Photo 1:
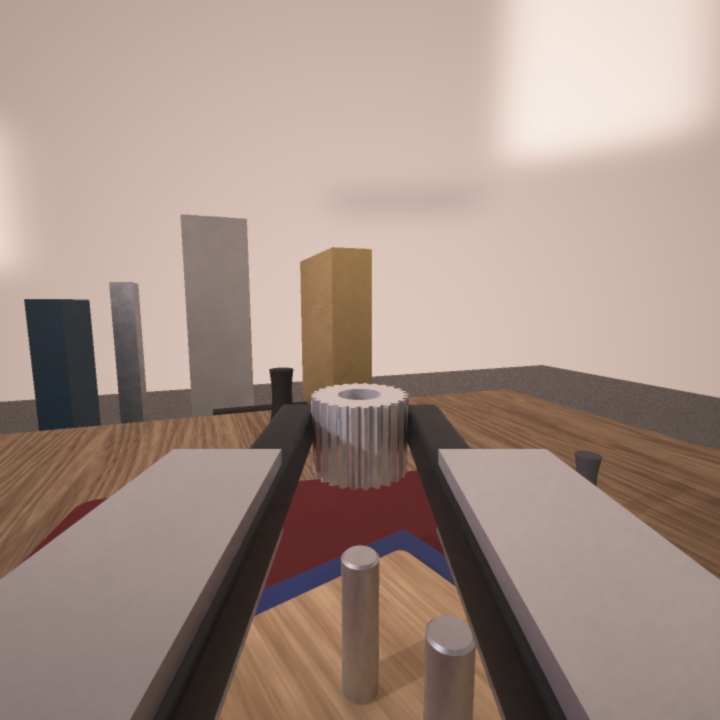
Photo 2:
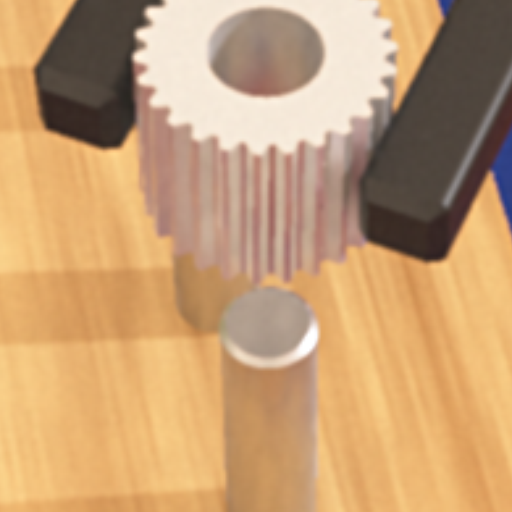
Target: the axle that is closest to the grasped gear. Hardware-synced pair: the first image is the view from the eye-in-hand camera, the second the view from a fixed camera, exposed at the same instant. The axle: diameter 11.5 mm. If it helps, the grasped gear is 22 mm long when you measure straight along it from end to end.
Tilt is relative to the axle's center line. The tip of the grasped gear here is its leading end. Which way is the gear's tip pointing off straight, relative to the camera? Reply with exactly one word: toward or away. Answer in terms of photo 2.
toward
